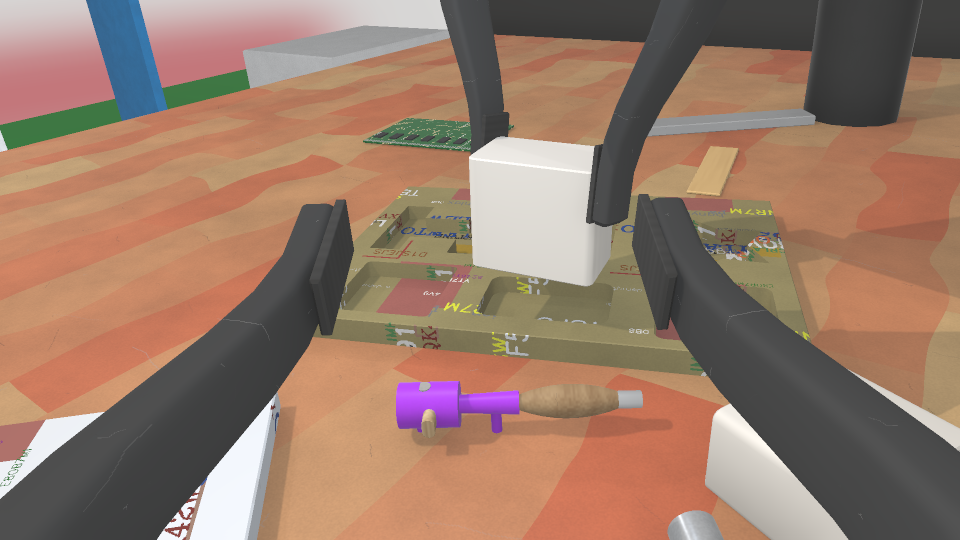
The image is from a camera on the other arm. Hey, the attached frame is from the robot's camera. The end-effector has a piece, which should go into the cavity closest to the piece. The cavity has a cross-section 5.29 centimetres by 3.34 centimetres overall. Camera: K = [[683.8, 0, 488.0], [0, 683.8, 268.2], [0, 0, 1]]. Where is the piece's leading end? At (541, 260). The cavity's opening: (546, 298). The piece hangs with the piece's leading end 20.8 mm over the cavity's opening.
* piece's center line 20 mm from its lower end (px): (542, 213)
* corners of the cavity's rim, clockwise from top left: (493, 275), (614, 284), (607, 325), (474, 313)
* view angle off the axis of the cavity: 60°
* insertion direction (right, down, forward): [0.05, 0.89, 0.45]
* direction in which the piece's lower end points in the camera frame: [0.02, 0.89, 0.46]
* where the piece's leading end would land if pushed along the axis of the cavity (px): (542, 306)
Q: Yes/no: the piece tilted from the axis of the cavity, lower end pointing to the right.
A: no
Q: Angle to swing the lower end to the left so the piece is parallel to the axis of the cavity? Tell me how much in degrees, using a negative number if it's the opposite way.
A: -2
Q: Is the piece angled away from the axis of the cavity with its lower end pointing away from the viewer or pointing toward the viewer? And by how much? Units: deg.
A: 0°
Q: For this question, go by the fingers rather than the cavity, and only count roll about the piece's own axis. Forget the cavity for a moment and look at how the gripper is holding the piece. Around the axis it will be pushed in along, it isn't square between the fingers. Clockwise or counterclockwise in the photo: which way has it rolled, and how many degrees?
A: counterclockwise, 24 degrees
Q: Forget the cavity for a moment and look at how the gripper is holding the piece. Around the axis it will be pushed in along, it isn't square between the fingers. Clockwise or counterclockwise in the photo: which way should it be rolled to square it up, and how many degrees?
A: clockwise, 24 degrees
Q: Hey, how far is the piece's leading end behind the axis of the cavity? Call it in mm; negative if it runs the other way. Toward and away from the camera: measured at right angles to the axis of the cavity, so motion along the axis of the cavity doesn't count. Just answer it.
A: -6.6
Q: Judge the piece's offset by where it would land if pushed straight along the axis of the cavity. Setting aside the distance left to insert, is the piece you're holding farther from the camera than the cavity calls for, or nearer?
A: Nearer
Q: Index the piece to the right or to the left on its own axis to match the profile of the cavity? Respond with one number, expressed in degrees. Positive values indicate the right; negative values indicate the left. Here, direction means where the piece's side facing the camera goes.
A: 10
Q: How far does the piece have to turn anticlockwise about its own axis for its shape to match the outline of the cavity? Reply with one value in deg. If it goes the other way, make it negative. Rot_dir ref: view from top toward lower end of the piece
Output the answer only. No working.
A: 10
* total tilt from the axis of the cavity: 2°
